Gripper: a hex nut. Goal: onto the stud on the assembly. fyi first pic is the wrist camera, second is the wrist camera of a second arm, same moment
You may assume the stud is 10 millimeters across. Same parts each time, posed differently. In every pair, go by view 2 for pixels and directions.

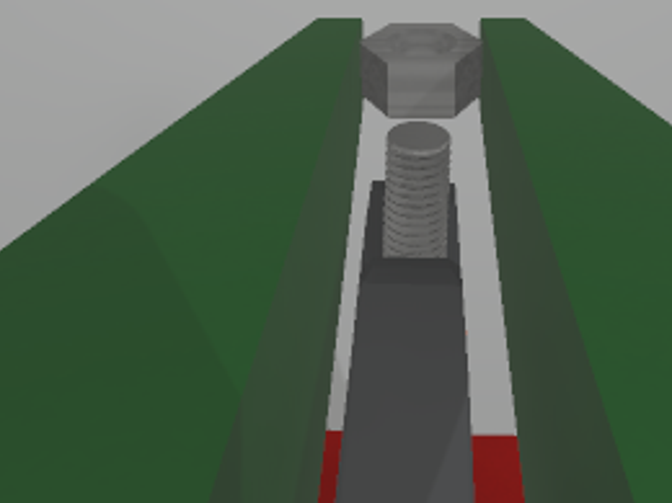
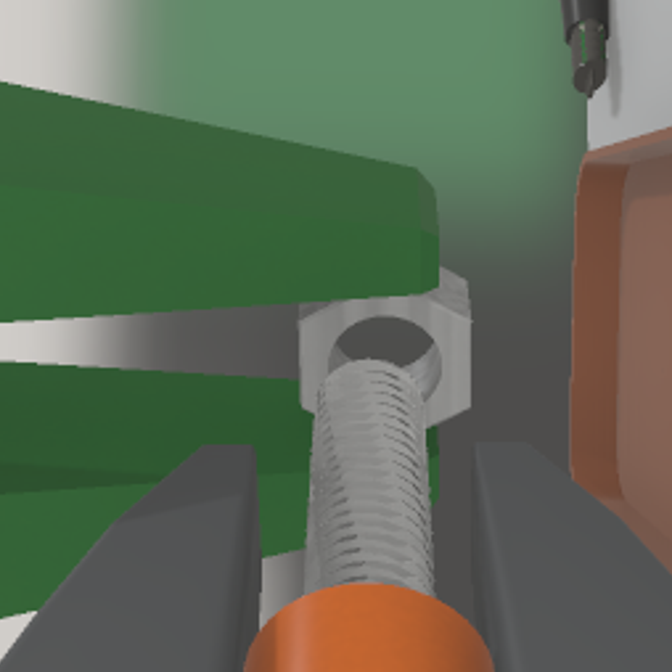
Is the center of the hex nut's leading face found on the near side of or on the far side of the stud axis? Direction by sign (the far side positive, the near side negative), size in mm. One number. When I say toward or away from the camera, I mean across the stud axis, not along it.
-0.2
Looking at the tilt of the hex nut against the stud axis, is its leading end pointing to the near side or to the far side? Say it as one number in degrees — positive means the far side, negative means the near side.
-2
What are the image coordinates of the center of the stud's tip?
[369, 403]

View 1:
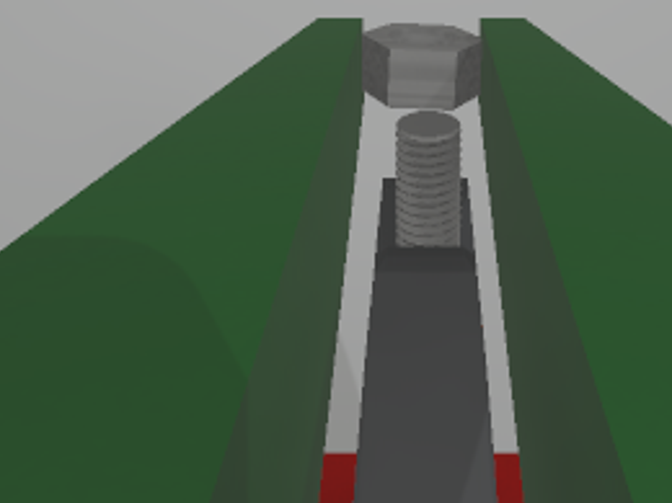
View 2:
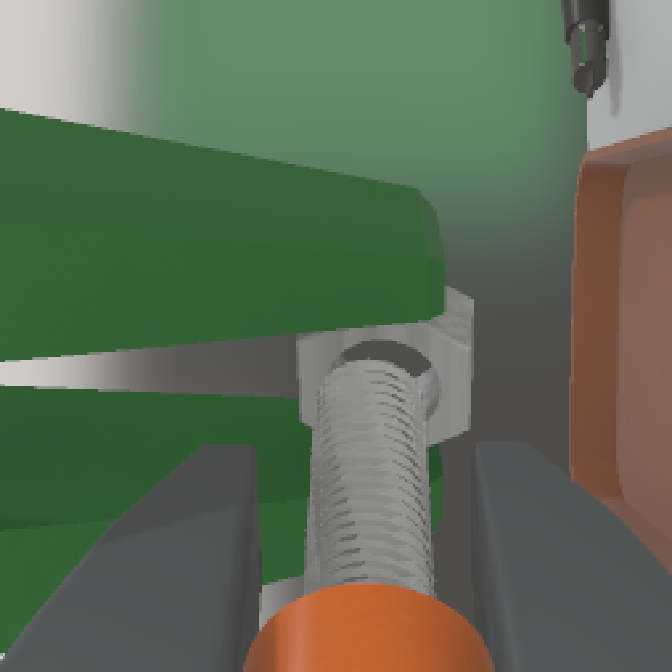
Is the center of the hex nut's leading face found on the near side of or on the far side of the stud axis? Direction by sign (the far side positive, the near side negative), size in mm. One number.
1.2
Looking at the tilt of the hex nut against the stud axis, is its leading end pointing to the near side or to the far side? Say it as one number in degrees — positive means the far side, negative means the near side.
3
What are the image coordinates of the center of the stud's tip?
[369, 403]
